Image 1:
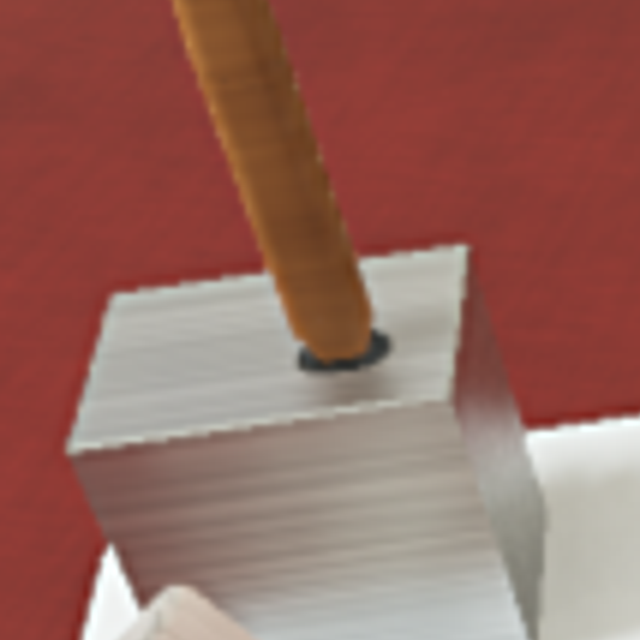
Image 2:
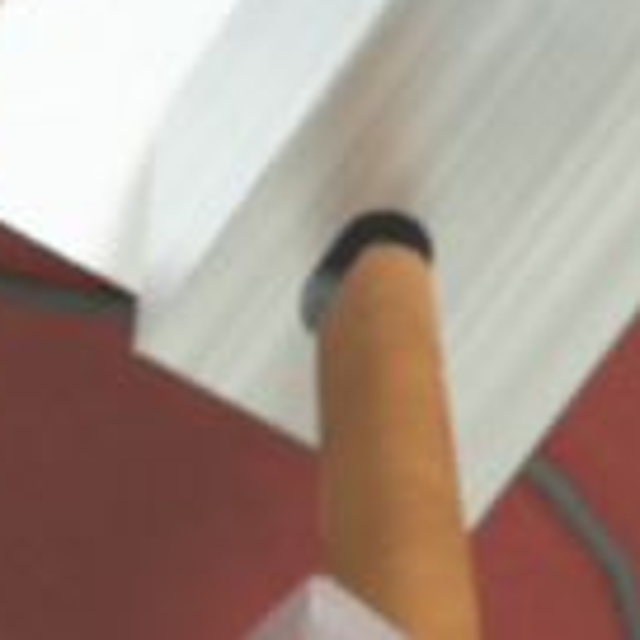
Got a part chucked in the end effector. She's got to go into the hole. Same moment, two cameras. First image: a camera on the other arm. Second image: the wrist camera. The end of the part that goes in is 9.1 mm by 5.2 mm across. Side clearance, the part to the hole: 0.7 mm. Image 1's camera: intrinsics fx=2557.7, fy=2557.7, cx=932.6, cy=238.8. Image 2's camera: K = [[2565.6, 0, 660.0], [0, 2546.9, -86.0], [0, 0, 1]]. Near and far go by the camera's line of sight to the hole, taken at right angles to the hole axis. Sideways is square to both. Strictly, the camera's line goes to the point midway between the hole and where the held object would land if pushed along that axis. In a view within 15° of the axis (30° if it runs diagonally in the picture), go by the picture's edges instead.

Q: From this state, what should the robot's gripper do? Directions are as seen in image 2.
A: It's lined up and straight, so slide it straight in.
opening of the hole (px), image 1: (344, 352)
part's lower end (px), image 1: (342, 350)
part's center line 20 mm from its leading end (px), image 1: (291, 204)
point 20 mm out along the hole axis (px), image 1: (293, 207)
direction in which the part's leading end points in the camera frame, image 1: [0.12, 0.78, 0.61]
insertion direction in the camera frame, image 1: [0.12, 0.78, 0.61]
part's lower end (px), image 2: (370, 280)
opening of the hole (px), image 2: (366, 279)
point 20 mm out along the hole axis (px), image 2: (378, 431)
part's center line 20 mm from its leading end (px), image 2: (383, 431)
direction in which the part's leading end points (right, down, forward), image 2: [-0.14, -0.30, 0.94]
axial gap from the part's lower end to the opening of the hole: 0.2 mm
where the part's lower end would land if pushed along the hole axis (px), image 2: (370, 279)
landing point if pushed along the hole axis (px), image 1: (343, 351)
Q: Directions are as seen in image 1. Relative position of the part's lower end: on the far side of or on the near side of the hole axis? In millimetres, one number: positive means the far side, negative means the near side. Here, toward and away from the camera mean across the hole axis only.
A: +0.3
